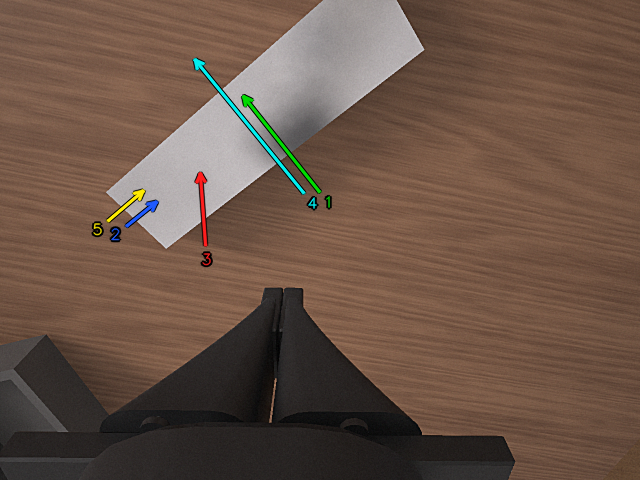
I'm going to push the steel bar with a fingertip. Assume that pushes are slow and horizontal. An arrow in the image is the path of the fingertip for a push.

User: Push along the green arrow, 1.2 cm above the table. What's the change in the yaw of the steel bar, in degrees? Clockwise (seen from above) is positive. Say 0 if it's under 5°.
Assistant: -25
